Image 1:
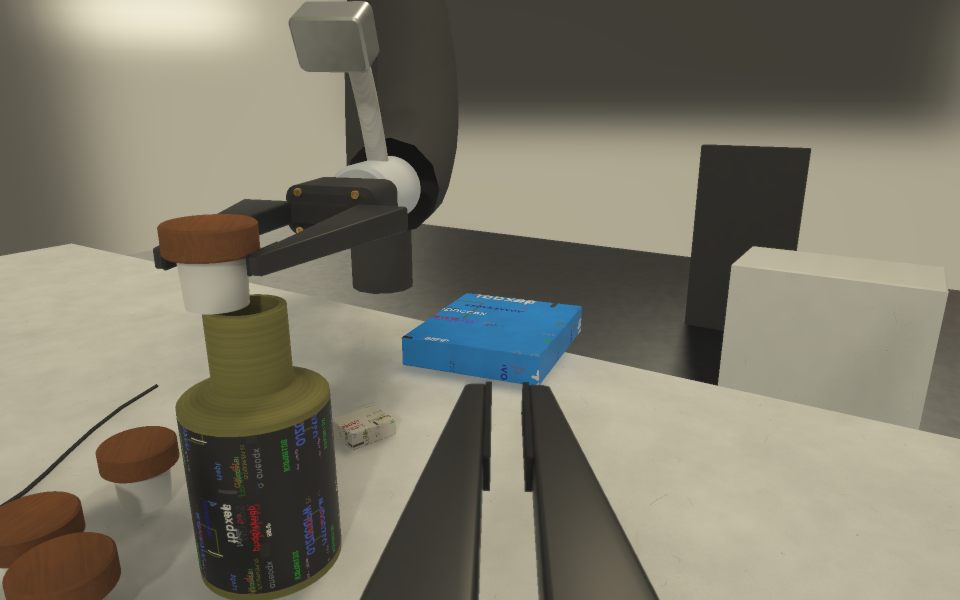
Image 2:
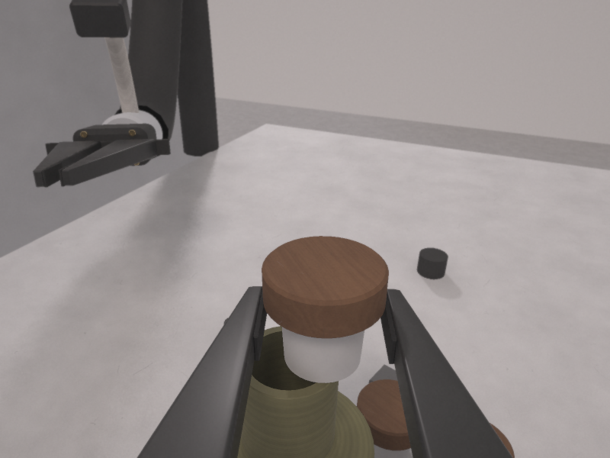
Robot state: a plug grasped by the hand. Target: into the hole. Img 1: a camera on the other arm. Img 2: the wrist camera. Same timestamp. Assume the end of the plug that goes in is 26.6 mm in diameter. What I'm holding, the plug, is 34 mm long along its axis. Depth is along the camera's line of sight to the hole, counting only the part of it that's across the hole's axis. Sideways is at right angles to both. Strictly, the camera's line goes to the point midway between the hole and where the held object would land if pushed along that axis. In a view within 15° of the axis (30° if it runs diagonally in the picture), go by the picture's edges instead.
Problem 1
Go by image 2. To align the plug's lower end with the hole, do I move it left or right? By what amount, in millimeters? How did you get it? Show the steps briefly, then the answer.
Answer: Bottom at [322, 354], hole at [288, 358]
Gap along the axis ≈ 0.4 mm
Pushed straight in, it lands at [322, 354]
Its miss has a component of 33.5 px right
Scale that way ≈ 3.06 px/mm
Offset = 33.5 / 3.06 = 10.9 mm
Answer: left, 10.9 mm
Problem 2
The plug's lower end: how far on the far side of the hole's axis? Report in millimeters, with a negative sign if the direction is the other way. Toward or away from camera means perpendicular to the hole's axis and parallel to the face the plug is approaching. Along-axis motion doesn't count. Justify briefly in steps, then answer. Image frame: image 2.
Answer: Image 2: bottom at [322, 354], hole at [288, 358]
Image 1: bottom at [217, 304], hole at [244, 305]
Let g be the gap along the axis, d the offset away from image 2's camera, and s the offset to the right in image 2
s ≈ 10.9 mm
In image 2 it looks 1.2 mm out along the axis: 0.73 g + 0.69 d - 0.03 s = 1.2
In image 1 it looks 1.5 mm out along the axis: 0.96 g - 0.24 d + 0.15 s = 1.5
Solving: g = 0.3 mm, d = 1.9 mm
Answer: 1.9
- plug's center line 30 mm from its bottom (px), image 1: [209, 233]
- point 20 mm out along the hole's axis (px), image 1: [239, 258]
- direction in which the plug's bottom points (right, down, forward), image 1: [-0.01, 0.95, 0.30]
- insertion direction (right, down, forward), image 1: [0.00, 0.96, 0.30]
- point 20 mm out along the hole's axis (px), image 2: [289, 308]
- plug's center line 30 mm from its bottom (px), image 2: [324, 277]
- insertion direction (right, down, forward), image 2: [-0.02, 0.89, 0.46]
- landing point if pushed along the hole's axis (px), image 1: [217, 305]
